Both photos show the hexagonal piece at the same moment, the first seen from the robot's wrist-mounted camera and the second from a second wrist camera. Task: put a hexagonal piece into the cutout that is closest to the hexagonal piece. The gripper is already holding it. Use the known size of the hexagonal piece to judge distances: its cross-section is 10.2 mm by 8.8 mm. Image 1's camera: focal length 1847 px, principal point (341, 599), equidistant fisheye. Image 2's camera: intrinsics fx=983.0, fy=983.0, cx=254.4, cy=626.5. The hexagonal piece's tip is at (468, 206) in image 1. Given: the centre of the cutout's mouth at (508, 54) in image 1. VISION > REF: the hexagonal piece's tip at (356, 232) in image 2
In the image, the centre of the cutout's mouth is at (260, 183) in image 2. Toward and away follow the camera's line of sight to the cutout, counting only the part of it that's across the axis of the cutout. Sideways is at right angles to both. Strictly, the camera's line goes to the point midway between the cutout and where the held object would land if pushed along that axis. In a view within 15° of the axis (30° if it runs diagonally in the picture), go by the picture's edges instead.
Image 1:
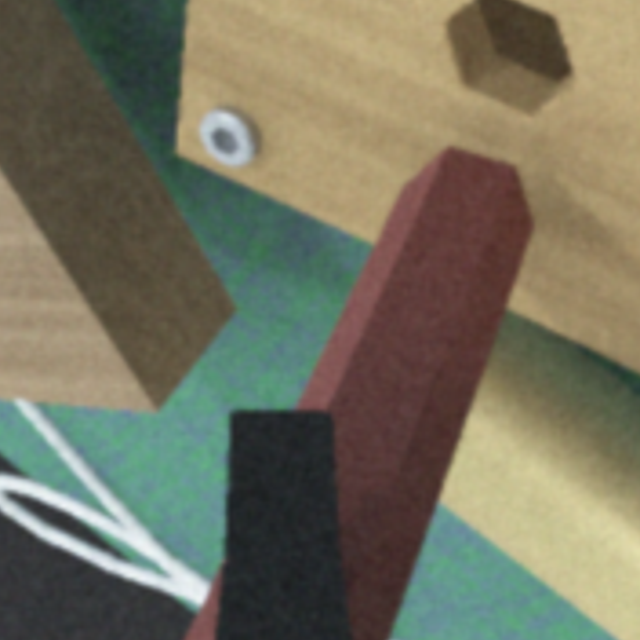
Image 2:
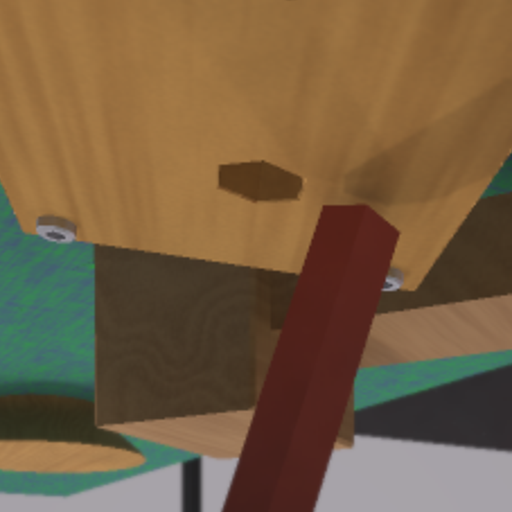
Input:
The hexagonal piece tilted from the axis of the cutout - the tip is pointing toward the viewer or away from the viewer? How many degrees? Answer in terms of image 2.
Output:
13° away
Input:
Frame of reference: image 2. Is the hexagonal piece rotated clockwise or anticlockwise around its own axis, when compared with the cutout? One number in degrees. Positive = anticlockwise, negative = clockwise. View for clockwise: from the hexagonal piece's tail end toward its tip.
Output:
0
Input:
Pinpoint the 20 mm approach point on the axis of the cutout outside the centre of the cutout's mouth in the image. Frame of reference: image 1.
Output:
(377, 205)
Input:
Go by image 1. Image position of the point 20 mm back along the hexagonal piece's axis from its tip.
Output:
(408, 351)
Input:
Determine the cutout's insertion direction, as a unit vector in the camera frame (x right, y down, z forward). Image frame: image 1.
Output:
[0.48, -0.68, 0.56]
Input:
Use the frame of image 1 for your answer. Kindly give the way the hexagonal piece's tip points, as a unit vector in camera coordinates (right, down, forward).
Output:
[0.25, -0.64, 0.73]
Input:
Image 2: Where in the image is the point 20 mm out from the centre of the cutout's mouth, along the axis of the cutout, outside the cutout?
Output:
(237, 363)
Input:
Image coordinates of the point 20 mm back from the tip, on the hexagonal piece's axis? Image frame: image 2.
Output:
(305, 392)
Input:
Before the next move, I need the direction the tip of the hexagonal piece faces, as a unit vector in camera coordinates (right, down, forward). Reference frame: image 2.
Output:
[0.29, -0.93, 0.22]
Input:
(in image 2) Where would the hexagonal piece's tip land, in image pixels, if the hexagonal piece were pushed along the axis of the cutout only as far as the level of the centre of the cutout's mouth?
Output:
(361, 195)
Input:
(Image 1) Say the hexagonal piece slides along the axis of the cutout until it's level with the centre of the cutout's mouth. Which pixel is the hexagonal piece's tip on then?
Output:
(492, 176)
